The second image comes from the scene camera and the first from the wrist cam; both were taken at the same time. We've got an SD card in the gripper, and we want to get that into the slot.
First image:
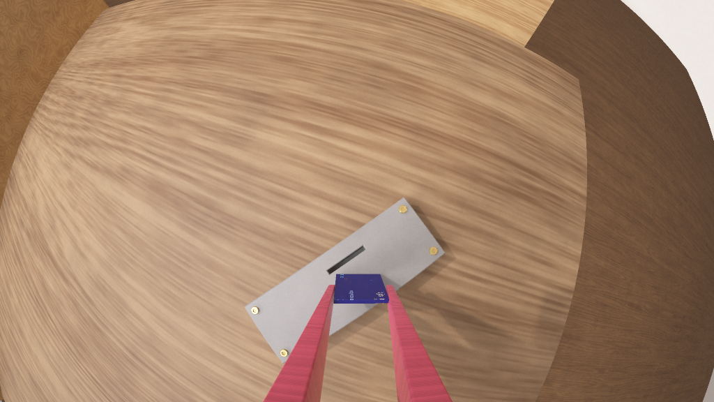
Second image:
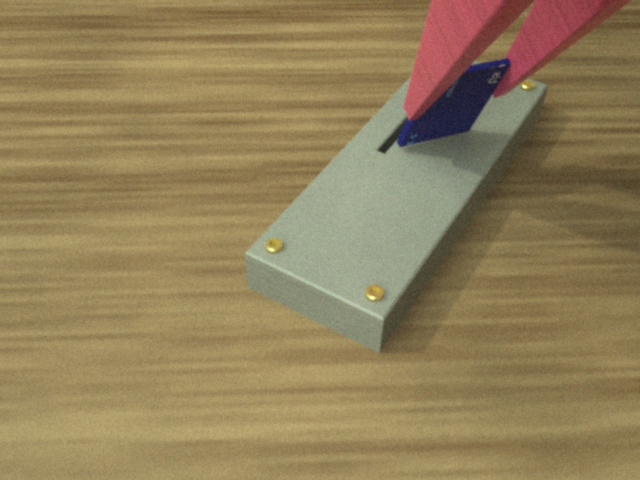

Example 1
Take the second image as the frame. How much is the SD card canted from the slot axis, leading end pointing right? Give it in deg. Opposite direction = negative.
-13

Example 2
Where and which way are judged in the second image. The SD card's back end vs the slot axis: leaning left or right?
right

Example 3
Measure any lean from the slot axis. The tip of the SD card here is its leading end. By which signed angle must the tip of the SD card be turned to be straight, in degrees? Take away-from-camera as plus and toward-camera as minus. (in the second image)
-15°

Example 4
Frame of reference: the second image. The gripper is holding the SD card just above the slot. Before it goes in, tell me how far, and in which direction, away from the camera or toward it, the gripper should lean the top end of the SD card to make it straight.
15 degrees, away from the camera

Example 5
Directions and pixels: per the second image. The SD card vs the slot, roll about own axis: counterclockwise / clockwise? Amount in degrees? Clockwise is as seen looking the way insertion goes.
clockwise, 36°

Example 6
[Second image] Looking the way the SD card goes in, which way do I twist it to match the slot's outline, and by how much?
Counterclockwise, 36°

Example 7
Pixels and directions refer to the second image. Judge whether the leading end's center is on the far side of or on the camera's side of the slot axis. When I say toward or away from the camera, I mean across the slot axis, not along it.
camera's side

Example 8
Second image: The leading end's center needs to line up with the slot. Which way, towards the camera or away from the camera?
away
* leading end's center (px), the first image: (358, 275)
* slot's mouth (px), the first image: (346, 260)
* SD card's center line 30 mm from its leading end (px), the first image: (361, 299)
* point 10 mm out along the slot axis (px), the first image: (345, 259)
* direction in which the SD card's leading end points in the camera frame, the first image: [-0.05, -0.09, 0.99]
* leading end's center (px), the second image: (433, 136)
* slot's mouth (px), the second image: (399, 129)
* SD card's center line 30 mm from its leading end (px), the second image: (469, 72)
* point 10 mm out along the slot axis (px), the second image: (403, 102)
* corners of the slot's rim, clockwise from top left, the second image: (414, 107), (421, 110), (384, 152), (376, 149)
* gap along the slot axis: 2 mm
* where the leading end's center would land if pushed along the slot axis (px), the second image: (432, 141)
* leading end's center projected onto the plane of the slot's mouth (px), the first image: (358, 275)

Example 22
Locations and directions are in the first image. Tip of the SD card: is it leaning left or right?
Left.

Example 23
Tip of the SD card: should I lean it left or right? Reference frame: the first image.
Right.
